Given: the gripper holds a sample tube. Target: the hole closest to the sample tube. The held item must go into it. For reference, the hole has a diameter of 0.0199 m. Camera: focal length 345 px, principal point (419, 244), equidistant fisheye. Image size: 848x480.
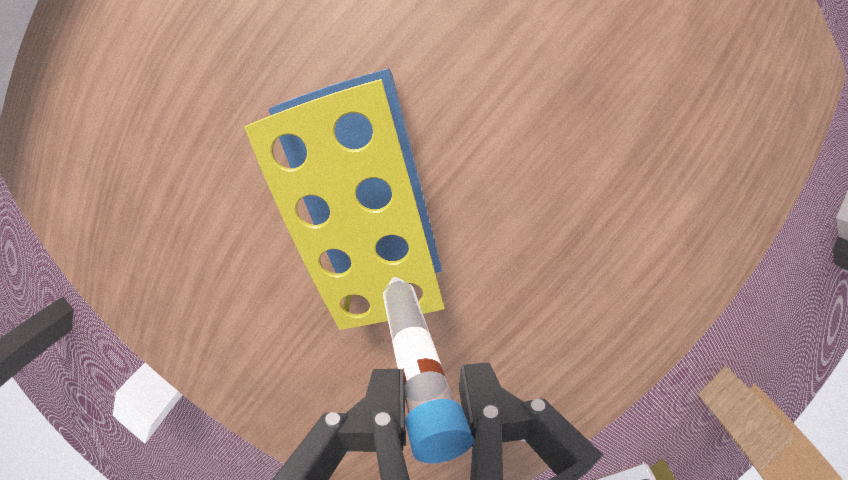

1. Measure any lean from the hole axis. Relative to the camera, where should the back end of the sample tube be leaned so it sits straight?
Away from the camera
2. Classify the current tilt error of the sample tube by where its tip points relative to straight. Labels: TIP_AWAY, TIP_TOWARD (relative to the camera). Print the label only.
TIP_AWAY
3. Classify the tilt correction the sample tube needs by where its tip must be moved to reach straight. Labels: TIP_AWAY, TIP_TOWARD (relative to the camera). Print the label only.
TIP_TOWARD
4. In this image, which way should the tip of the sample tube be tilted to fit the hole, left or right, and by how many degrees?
Right, 8 degrees
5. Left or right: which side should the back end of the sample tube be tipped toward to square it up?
Left
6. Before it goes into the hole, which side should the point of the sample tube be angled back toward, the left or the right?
It should be angled back toward the right.
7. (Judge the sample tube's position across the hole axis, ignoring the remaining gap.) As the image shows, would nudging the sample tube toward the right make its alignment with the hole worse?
Yes
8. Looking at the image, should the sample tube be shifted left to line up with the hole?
Yes
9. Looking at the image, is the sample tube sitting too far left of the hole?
No
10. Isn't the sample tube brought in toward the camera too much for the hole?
No
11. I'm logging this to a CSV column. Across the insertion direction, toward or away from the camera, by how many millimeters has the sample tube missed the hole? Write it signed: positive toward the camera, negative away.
-3.6
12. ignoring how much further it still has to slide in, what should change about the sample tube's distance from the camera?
make it closer
